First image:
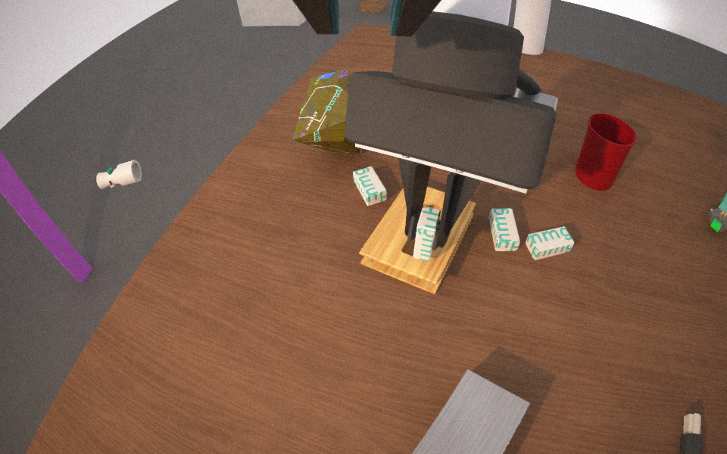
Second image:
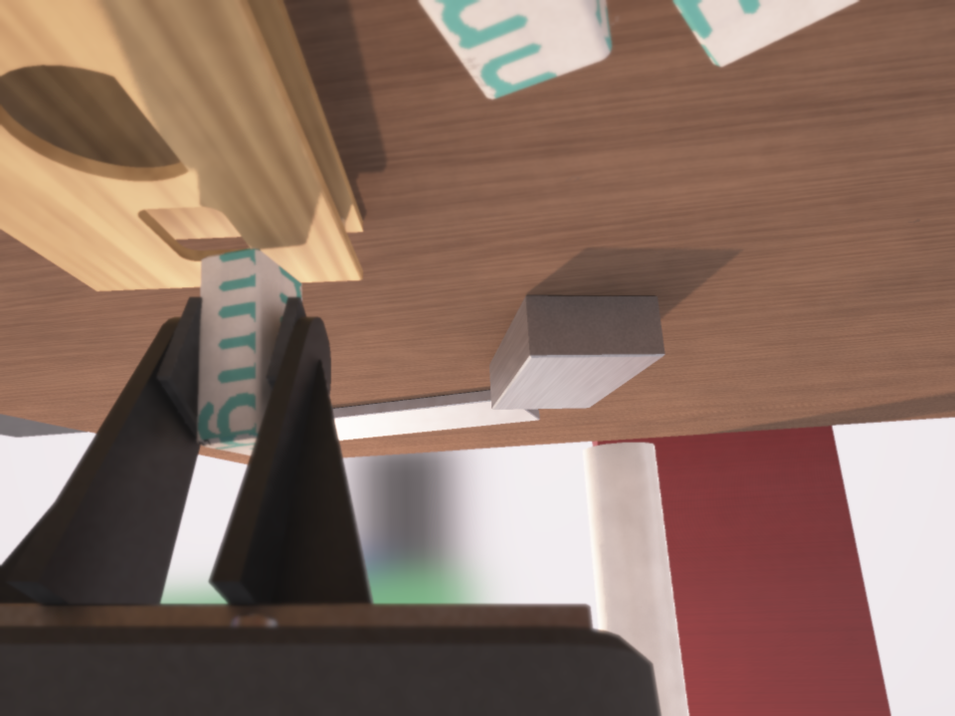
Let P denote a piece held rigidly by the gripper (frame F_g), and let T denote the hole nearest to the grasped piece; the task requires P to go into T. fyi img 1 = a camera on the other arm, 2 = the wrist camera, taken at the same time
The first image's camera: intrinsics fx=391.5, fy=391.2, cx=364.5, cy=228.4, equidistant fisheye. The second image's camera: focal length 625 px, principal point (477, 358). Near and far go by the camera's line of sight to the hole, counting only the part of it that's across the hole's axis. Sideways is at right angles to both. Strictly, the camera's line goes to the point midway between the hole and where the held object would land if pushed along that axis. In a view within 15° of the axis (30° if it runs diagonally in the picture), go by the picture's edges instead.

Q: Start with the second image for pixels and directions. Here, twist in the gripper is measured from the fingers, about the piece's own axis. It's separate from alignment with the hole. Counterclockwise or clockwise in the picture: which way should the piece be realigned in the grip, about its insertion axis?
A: clockwise
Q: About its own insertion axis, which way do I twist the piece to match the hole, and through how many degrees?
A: Clockwise, through 11 degrees.
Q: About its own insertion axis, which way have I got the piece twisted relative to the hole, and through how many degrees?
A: Counterclockwise, through 11 degrees.
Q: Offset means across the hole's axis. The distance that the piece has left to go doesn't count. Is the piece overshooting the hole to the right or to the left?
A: right
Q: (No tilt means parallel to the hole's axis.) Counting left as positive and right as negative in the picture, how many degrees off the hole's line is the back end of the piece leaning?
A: -3°
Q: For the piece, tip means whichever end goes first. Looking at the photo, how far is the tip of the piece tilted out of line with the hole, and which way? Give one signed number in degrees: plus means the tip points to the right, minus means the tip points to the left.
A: -3°
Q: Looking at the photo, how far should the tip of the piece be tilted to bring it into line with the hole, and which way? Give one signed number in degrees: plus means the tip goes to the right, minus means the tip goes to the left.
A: 3°
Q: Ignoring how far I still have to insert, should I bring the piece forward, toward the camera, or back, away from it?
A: I should bring it forward.
